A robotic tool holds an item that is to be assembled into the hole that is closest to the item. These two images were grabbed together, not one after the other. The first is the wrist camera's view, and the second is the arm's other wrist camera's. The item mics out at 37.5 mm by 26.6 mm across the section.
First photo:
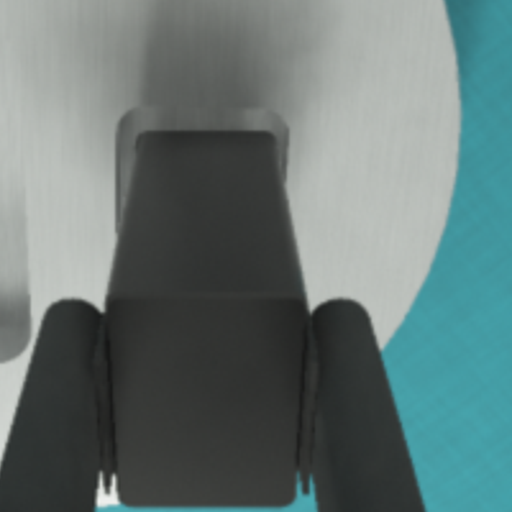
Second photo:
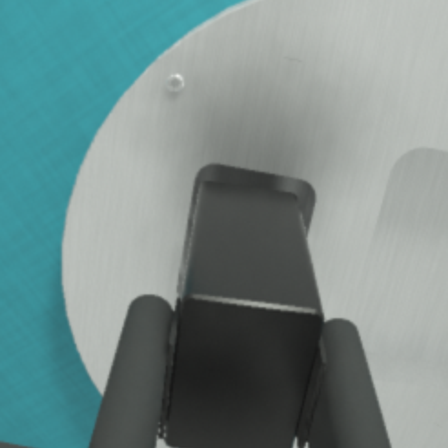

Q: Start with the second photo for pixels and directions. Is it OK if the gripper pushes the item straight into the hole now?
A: No. Roll the item 2° clockwise, as seen from its tail end. Then push it straight in.
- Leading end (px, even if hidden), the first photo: [206, 220]
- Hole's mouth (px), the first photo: [199, 213]
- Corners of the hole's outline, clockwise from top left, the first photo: [115, 105], [291, 109], [276, 310], [116, 307]
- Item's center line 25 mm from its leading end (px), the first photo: [206, 281]
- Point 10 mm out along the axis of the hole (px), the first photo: [201, 235]
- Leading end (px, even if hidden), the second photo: [239, 249]
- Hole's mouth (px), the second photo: [244, 245]
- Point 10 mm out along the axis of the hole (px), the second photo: [243, 261]
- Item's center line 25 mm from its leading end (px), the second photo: [239, 293]
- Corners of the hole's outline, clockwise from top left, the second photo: [197, 160], [320, 182], [286, 322], [174, 303]
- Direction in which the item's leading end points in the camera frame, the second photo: [0.00, -0.35, 0.94]
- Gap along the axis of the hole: 3 mm
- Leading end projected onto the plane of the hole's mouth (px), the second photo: [240, 245]
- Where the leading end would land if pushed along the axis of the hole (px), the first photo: [205, 213]

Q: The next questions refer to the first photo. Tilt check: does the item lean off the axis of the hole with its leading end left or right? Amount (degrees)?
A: 2° right

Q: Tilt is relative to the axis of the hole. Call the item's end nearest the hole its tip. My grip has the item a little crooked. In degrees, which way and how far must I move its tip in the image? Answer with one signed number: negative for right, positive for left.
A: 2°
